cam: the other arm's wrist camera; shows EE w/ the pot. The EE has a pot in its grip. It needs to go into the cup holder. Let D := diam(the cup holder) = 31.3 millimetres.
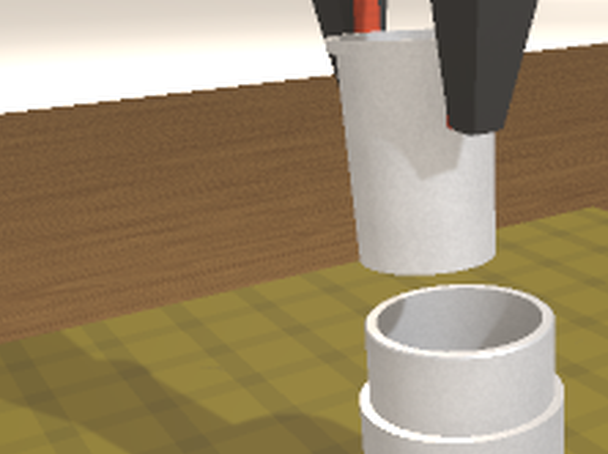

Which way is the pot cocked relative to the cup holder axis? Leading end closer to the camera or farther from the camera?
closer
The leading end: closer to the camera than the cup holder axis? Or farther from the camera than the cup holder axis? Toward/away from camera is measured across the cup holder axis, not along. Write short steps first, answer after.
Leading end at (428, 254), cup holder at (459, 317)
Gap along the axis ≈ 16.1 mm
Pushed straight in, it lands at (432, 340)
Its miss has a component of 22.0 px closer to the camera
Scale that way ≈ 2.16 px/mm
Offset = 22.0 / 2.16 = 10.2 mm
=> closer
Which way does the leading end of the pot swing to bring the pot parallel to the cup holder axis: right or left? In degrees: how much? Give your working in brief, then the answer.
Leading end at (428, 254)
30 mm back along its center line: (416, 76)
If it were straight, that would be at (419, 78)
The difference has a component of 3.1 px left
At about 6.23 px/mm, that's 3.1 / 6.23 = 0.5 mm
Its top leans asin(0.5 / 30) = 1° that way, so its leading end points right
=> left, 1 degree
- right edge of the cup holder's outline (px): (542, 313)
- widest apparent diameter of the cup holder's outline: 166 px
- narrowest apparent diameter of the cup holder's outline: 64 px
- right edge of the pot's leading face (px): (495, 251)
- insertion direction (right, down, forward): [0.02, 0.93, 0.38]
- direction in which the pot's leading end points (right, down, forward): [0.04, 0.94, 0.33]
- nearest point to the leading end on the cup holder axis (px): (456, 235)
